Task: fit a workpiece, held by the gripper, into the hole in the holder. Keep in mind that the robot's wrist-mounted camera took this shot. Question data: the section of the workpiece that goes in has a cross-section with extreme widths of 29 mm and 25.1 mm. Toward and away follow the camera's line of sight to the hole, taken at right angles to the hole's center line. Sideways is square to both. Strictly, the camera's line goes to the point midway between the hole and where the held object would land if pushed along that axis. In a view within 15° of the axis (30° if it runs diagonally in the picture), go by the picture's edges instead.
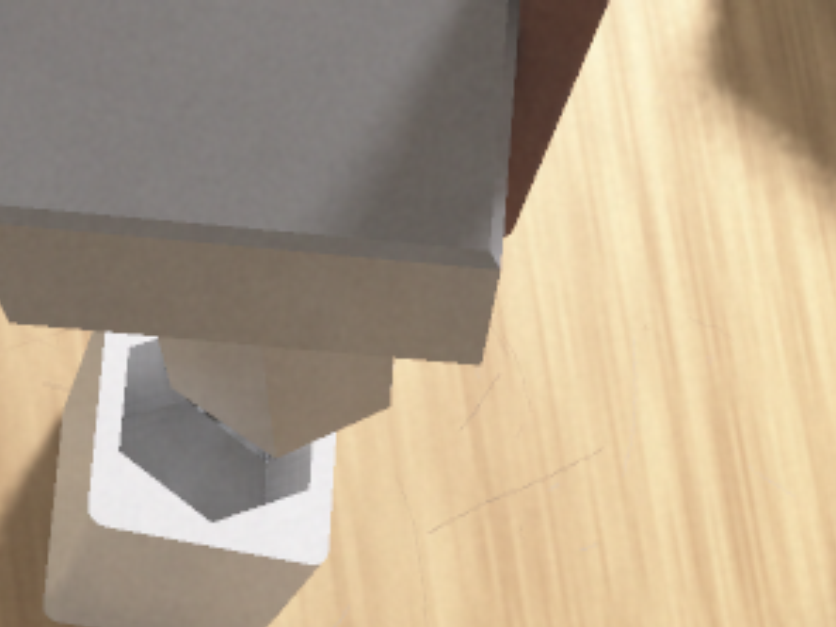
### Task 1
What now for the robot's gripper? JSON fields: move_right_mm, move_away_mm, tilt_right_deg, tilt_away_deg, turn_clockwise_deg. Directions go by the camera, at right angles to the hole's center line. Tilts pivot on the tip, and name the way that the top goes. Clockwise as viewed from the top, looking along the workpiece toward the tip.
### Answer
{"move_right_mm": -1.9, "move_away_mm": 3.1, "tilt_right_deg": 13, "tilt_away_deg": 14, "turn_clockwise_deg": 0}

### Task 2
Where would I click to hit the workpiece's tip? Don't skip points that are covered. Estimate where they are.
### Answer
(286, 336)

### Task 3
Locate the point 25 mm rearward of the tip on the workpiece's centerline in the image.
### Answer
(277, 239)

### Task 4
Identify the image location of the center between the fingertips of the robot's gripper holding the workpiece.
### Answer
(272, 190)

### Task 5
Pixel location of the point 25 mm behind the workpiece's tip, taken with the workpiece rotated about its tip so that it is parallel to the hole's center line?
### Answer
(354, 221)

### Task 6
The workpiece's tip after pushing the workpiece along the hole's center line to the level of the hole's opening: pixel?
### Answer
(222, 445)
